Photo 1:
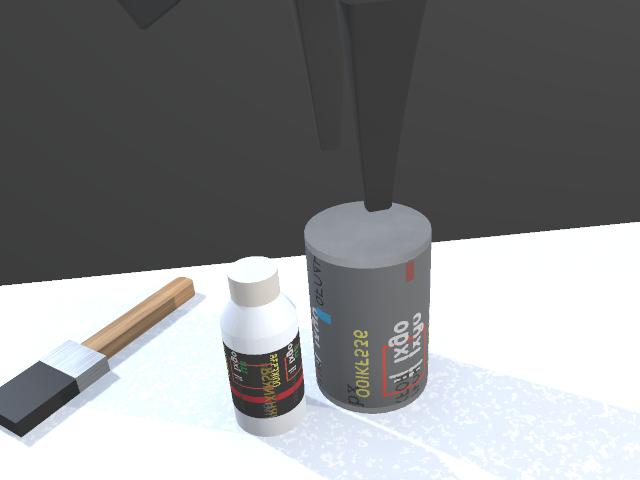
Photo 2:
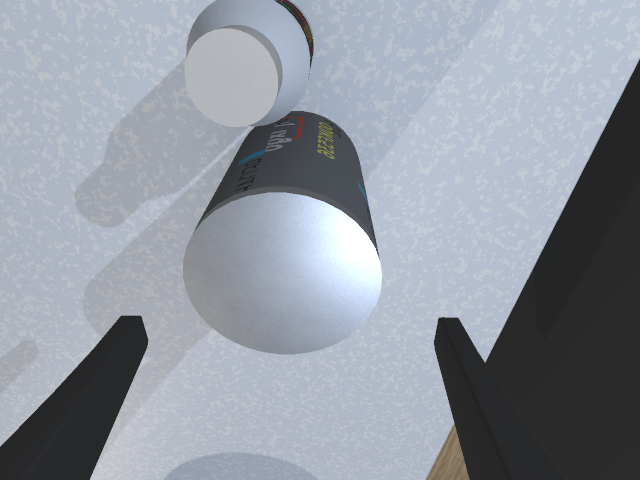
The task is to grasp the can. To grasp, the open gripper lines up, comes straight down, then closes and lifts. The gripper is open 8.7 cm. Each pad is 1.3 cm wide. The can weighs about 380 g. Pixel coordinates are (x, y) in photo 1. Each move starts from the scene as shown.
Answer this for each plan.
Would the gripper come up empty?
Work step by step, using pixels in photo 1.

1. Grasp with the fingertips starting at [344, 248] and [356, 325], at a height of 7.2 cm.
Way in: clear.
The fingers overlap it by 3.8 cm from their tips.
Width at the pads: 7.2 cm
Once gripped, the pads press on it about 5° from head-on.
Weight: about 380 g
Center of mass: [369, 305], 1.2 cm horizontally from the middle of where it's gripped
The pads can hold that.
Answer: No.

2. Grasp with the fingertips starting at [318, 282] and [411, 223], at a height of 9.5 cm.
Way in: clear.
The fingers overlap it by 1.5 cm from their tips.
Width at the pads: 7.3 cm
Once gripped, the pads press on it head-on.
Weight: about 380 g
Center of mass: [369, 305], 0.1 cm horizontally from the middle of where it's gripped
The pads can hold that.
Answer: No.

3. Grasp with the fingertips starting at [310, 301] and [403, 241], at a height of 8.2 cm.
Way in: clear.
The fingers overlap it by 2.8 cm from their tips.
Width at the pads: 7.3 cm
Once gripped, the pads press on it head-on.
Weight: about 380 g
Center of mass: [369, 305], 0.4 cm horizontally from the middle of where it's gripped
The pads can hold that.
Answer: No.

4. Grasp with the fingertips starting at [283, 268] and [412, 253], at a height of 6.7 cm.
Way in: clear.
The fingers overlap it by 4.3 cm from their tips.
They meet a corner or a slope.
That's too steep for friction to hold.
Answer: Yes.

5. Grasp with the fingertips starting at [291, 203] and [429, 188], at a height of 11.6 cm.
Way in: clear.
Between the pads: nothing. They close 0.6 cm short of it.
Answer: Yes.

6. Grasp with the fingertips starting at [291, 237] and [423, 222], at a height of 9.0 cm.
Way in: clear.
The fingers overlap it by 2.0 cm from their tips.
They meet a corner or a slope.
That's too steep for friction to hold.
Answer: Yes.

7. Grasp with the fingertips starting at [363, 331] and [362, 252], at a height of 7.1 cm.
Way in: clear.
The fingers overlap it by 3.9 cm from their tips.
Width at the pads: 7.3 cm
Once gripped, the pads press on it head-on.
Weight: about 380 g
Center of mass: [369, 305], 0.4 cm horizontally from the middle of where it's gripped
The pads can hold that.
Answer: No.

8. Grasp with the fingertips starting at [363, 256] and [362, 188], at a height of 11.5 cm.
Way in: clear.
Between the pads: nothing. They close 0.5 cm short of it.
Answer: Yes.
